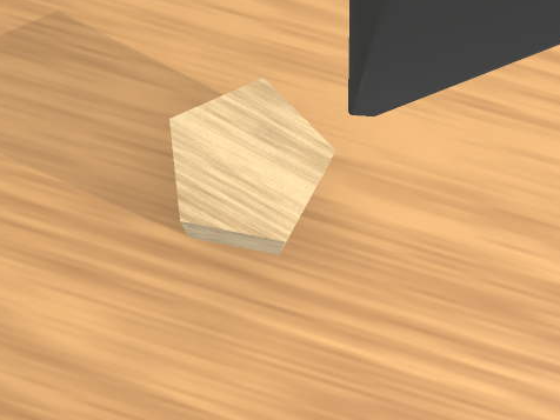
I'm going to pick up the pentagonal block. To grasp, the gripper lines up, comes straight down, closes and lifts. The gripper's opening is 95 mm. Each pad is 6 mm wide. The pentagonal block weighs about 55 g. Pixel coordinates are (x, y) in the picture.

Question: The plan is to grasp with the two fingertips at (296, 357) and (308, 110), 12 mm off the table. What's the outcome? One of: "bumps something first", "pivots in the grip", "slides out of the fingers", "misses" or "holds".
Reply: slides out of the fingers
